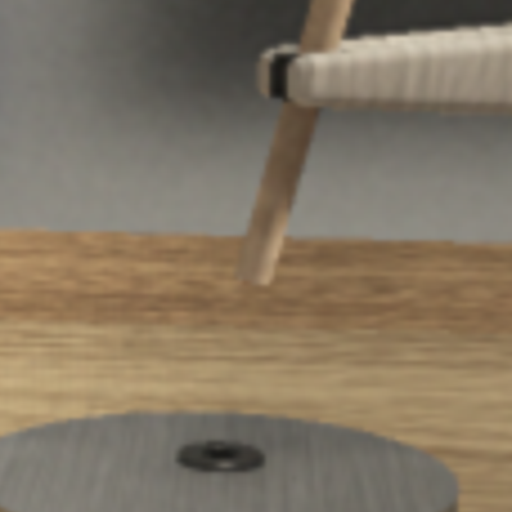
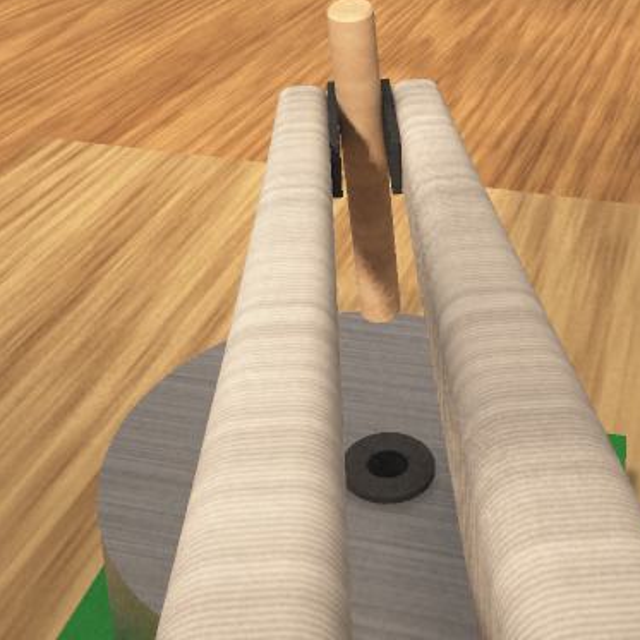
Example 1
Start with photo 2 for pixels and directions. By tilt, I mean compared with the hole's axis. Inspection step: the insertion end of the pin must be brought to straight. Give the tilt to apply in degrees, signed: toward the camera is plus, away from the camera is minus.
12°
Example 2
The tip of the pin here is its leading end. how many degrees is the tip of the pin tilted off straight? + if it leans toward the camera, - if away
-12°
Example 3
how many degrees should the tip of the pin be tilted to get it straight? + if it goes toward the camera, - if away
+12°
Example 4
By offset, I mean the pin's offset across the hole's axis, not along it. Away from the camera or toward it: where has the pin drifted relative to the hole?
Toward it
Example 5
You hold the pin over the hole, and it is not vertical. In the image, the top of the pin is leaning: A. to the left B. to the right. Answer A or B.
A
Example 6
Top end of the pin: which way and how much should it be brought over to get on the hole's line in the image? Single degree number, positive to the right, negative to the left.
2°
